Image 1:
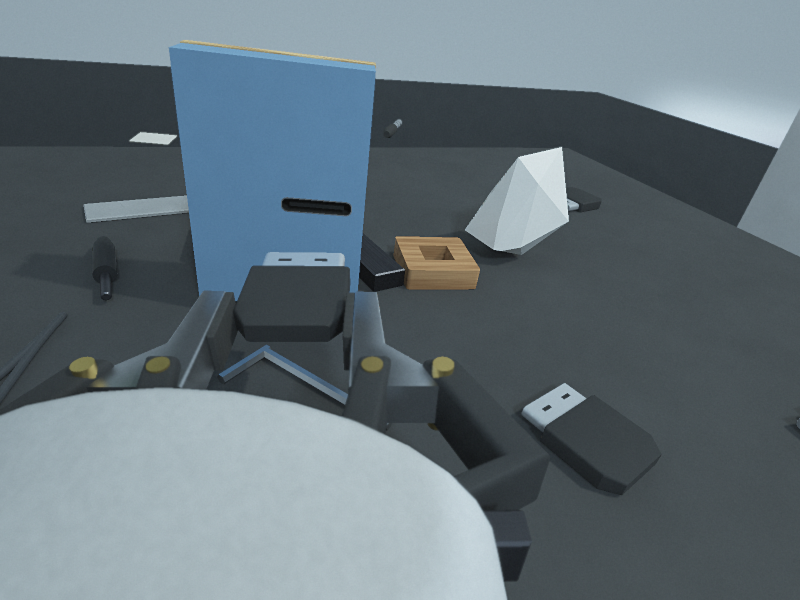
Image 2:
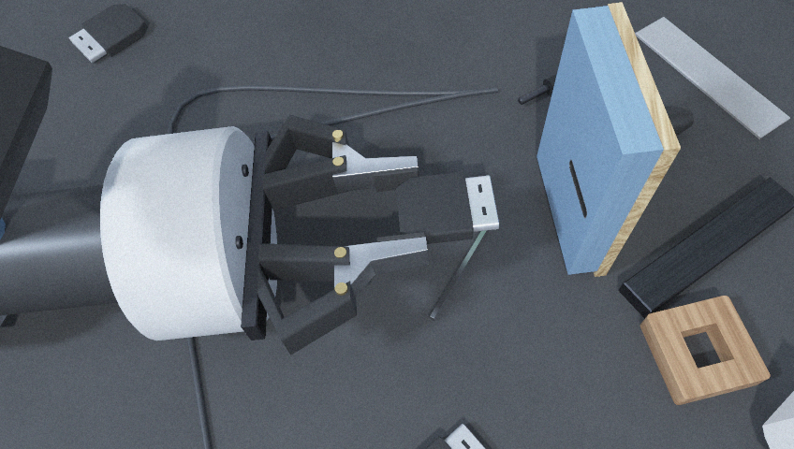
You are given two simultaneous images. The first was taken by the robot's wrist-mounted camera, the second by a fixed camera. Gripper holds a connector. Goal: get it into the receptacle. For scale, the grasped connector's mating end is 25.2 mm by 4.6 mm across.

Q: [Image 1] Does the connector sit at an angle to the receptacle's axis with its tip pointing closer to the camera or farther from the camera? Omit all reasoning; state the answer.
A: Closer

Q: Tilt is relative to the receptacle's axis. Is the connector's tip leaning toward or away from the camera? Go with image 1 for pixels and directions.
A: It's leaning toward the camera.

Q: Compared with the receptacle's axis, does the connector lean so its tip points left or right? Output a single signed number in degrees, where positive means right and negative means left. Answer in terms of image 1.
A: 1.5

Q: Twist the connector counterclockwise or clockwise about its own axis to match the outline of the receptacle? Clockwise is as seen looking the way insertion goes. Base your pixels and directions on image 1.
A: Clockwise

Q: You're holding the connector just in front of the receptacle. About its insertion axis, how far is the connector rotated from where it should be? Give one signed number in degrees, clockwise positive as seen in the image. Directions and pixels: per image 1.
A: -4.9°

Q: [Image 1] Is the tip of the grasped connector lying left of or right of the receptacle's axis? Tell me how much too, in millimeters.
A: Left, 0.6 mm

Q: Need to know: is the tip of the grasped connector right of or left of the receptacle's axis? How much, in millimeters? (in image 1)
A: Left, 0.6 mm

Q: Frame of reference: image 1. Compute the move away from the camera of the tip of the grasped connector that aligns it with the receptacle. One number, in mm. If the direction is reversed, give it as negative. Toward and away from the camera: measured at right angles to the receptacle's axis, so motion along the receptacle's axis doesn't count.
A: -4.4

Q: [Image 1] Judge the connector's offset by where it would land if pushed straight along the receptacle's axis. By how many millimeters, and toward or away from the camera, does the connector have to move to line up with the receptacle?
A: 4.4 mm toward the camera.
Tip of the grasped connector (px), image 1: [305, 258]
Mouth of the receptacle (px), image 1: [316, 206]
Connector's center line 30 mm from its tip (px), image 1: [292, 313]
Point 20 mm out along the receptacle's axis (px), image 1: [312, 229]
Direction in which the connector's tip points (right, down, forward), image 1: [-0.04, -0.57, 0.82]
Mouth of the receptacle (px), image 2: [577, 188]
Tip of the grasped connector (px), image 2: [494, 201]
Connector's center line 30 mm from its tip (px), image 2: [419, 209]
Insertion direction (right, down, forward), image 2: [0.99, -0.12, 0.00]
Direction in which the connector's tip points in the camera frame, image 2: [0.99, -0.11, -0.04]
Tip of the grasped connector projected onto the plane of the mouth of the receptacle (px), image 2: [575, 191]
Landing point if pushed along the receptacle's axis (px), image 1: [313, 217]
